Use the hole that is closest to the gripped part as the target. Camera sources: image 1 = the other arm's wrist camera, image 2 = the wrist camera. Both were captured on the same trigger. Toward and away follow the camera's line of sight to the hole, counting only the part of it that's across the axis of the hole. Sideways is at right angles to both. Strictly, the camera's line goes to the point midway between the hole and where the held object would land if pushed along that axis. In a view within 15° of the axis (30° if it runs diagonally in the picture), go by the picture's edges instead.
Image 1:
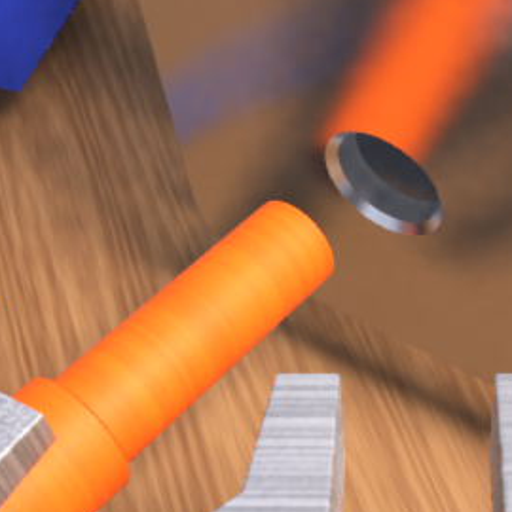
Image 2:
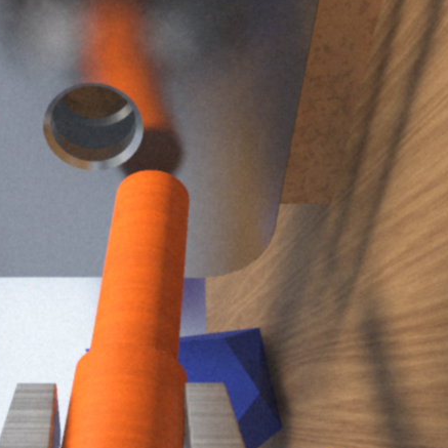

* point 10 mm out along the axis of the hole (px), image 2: [91, 154]
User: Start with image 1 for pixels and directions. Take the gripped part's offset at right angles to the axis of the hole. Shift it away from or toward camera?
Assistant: Toward
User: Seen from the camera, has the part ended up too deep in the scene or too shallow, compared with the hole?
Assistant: Too deep
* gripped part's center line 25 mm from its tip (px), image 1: [189, 335]
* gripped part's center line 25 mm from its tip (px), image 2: [142, 283]
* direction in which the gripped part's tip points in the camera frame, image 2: [0.11, -0.75, 0.65]
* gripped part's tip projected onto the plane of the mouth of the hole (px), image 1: [323, 207]
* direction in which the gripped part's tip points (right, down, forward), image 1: [0.59, -0.57, 0.58]
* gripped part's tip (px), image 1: [295, 241]
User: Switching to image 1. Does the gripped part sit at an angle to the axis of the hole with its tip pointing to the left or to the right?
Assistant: right
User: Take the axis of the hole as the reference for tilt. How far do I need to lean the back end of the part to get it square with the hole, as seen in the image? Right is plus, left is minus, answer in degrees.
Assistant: 7.6°
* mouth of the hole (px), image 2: [93, 128]
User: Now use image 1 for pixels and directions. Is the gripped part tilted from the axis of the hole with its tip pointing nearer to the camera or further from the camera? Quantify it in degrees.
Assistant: 3.2° further
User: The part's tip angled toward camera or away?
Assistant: away
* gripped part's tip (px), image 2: [152, 199]
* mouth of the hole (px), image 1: [382, 185]
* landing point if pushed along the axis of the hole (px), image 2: [151, 177]
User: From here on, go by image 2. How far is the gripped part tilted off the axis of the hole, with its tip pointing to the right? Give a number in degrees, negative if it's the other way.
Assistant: 6.4
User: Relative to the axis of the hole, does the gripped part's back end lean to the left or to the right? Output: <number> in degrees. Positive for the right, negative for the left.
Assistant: -6.4
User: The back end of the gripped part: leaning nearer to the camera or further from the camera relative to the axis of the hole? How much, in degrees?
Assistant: 5.2° further
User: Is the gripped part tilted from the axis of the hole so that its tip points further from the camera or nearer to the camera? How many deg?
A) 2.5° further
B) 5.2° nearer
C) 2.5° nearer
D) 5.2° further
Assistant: B
